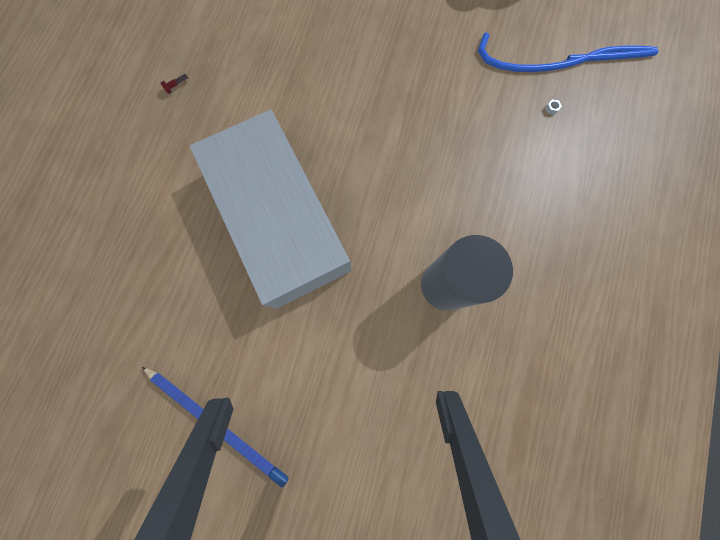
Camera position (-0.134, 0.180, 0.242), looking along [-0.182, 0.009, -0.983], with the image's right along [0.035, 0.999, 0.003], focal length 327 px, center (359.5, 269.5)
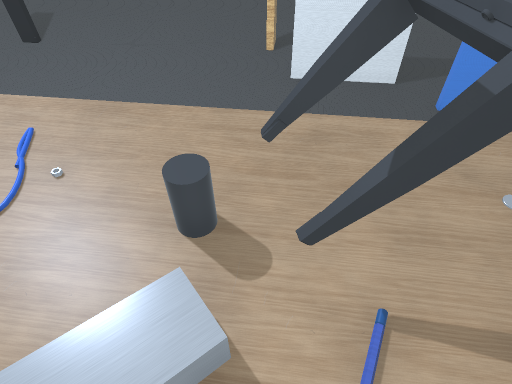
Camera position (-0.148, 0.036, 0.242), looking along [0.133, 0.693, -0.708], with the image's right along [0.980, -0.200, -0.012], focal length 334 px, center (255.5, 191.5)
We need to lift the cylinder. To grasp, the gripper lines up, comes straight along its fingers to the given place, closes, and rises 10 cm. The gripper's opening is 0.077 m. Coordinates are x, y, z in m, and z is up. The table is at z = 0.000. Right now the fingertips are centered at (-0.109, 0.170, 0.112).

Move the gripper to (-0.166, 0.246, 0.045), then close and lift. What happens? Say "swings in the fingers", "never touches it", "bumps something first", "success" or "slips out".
success
